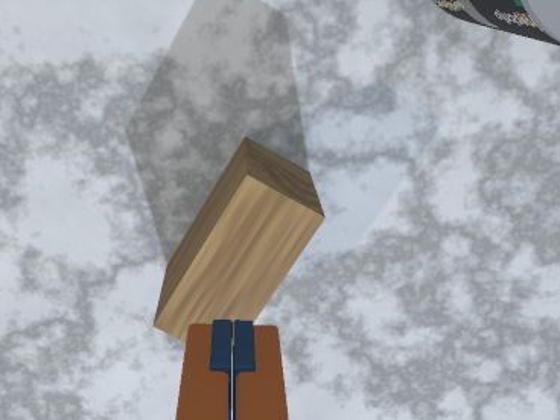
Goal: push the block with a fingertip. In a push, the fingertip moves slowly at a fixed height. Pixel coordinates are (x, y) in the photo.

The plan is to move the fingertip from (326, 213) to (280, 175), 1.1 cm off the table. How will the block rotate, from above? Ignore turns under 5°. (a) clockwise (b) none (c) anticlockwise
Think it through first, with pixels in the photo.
In the photo, it goes mostly left.
The center of mass is at (236, 244). Projected to the push's height, it's at (236, 228).
The push's line passes above the center of mass.
Pushing left, above the center of mass, turns it counterclockwise.
Answer: c
